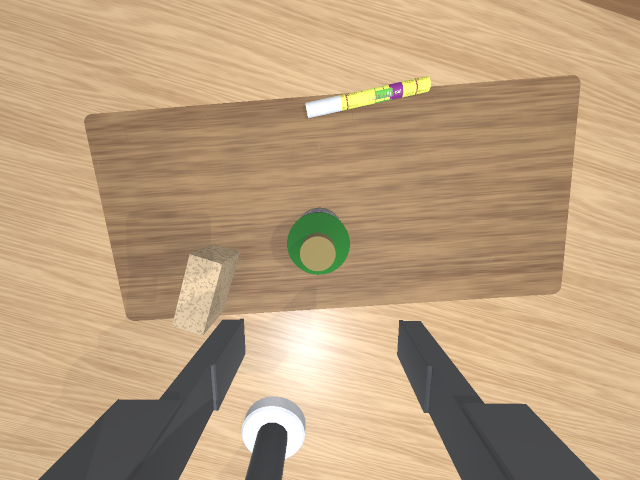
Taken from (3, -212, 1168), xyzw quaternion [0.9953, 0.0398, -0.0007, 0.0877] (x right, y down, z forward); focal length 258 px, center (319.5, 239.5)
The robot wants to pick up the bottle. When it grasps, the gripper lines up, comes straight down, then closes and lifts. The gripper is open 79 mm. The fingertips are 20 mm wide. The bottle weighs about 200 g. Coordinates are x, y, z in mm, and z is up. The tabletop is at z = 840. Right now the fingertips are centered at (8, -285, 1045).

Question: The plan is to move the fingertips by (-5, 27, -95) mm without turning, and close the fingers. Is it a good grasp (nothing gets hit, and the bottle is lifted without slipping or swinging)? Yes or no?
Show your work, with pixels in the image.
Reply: Open fingertips: (272, 247) and (364, 247)
Their height above the table: 110 mm
Way in: clear.
The fingers overlap it by 21 mm from their tips.
Width at the pads: 27 mm
Once gripped, the pads press on it head-on.
Weight: about 200 g
Center of mass: (318, 237), 1 mm horizontally from the middle of where it's gripped
The pads can hold that.
Answer: Yes

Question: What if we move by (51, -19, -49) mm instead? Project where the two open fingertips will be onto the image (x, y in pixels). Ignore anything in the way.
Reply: (335, 328) and (445, 329)

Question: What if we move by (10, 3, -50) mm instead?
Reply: (280, 295) and (392, 296)

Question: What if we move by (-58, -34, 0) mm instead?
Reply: (135, 385) and (281, 387)

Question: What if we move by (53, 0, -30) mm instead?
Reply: (341, 317) and (467, 318)
